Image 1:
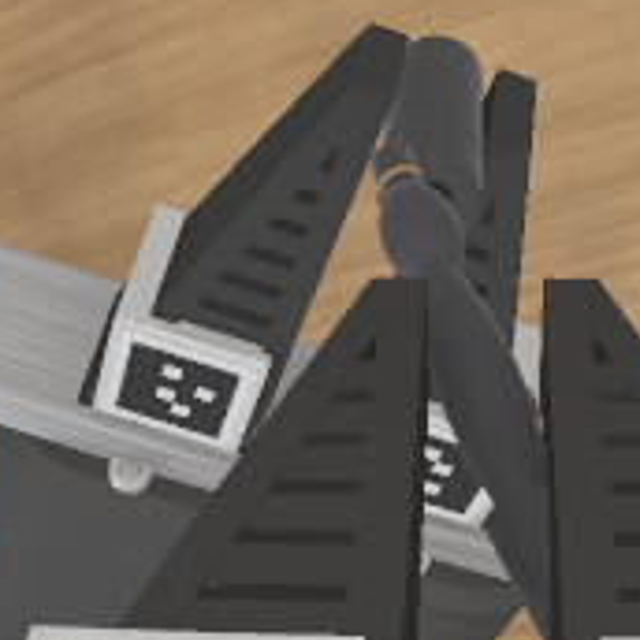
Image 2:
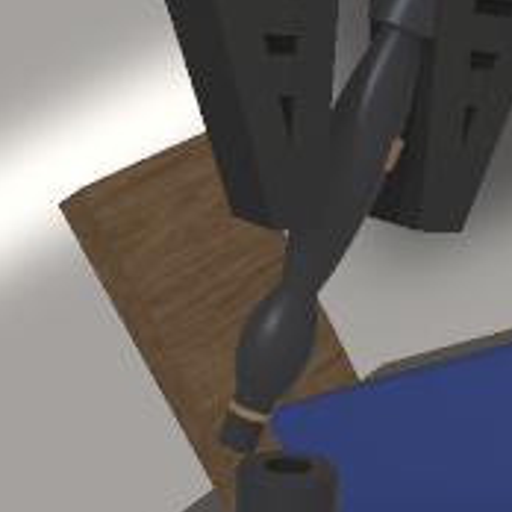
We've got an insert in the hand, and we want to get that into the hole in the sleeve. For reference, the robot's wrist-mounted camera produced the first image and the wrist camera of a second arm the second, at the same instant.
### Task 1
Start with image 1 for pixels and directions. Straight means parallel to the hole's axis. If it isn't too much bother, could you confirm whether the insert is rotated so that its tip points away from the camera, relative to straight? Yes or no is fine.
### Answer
No
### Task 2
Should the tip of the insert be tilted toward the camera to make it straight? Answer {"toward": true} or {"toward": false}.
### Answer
{"toward": false}
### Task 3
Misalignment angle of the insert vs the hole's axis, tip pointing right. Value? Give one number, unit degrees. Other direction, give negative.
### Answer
-18
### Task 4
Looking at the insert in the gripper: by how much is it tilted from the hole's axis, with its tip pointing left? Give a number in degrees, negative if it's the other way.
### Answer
18
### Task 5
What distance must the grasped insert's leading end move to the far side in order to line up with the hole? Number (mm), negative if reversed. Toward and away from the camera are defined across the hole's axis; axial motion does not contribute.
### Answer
4
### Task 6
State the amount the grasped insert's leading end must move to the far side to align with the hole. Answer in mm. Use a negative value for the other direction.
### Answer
4
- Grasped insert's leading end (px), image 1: (391, 159)
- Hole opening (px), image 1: (429, 201)
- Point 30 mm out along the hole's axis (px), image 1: (414, 440)
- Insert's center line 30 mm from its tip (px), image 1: (498, 432)
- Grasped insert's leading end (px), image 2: (236, 444)
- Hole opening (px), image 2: (287, 465)
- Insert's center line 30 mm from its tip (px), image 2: (370, 112)
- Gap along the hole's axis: 1 mm
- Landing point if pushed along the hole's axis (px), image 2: (235, 452)
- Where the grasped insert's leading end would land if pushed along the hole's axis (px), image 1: (391, 155)
